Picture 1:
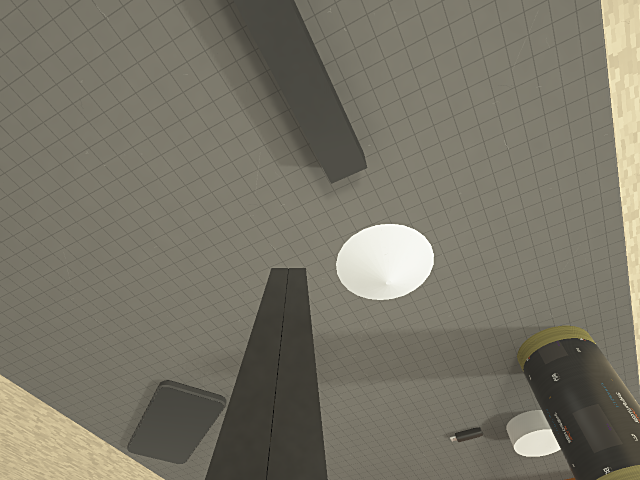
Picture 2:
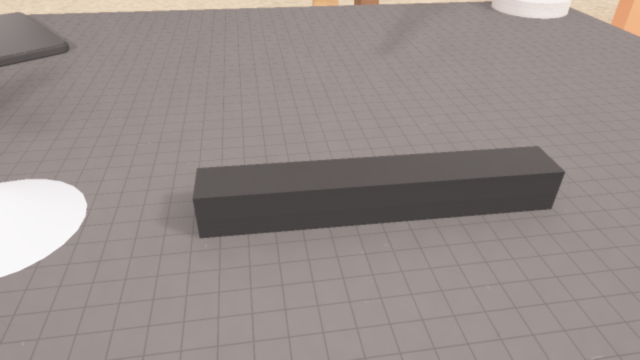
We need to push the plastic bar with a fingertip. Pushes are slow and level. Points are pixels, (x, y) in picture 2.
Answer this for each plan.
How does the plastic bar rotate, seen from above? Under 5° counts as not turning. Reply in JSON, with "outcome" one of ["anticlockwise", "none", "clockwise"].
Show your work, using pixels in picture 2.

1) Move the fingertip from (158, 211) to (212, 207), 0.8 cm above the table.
Center of mass: (379, 189)
The line of the push goes through the center of mass.
That leaves almost no lever to turn it.
Answer: {"outcome": "none"}
